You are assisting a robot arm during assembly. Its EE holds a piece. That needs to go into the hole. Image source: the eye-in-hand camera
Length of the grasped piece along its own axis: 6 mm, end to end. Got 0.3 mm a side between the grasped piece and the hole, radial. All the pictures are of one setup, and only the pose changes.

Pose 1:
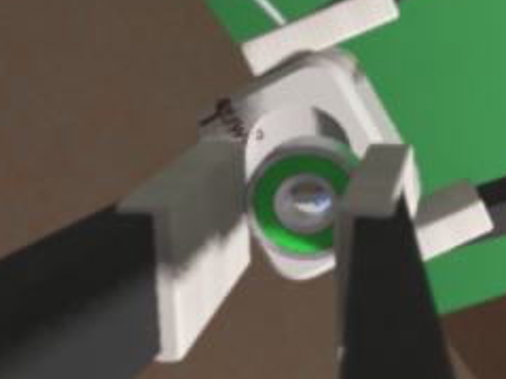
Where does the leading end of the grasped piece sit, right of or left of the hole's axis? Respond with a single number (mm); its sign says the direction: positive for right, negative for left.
6.6
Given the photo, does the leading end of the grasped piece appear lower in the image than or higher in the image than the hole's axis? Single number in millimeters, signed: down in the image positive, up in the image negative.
0.6
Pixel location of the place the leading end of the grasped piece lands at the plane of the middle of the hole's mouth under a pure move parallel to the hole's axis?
x=335, y=157
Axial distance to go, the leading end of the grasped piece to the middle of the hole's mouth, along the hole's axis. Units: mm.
20.1 mm

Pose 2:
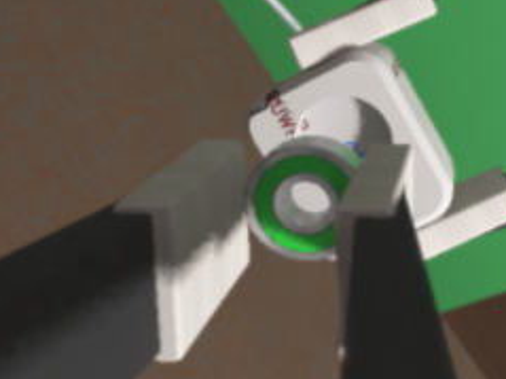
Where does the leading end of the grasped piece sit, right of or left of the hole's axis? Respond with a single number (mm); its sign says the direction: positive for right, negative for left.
0.0
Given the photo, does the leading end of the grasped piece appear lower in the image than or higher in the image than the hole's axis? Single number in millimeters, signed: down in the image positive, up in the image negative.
0.1
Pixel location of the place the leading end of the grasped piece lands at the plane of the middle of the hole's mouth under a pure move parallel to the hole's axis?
x=344, y=144
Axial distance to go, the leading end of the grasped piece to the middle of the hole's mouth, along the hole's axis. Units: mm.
29.1 mm

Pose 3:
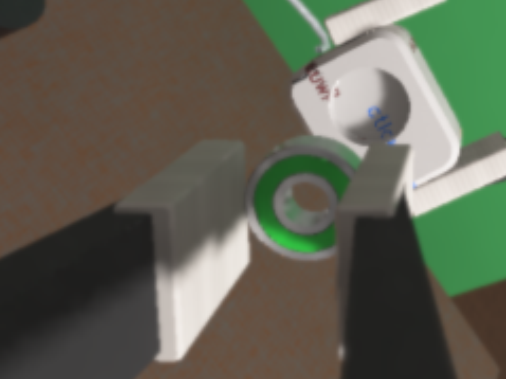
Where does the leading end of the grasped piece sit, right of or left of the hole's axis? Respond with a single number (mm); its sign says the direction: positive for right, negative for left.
0.0
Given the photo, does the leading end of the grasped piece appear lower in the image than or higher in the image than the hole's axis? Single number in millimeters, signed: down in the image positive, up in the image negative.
0.0
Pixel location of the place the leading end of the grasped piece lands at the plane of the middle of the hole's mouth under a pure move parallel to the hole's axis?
x=369, y=107
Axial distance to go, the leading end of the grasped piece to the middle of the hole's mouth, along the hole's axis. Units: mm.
61.8 mm
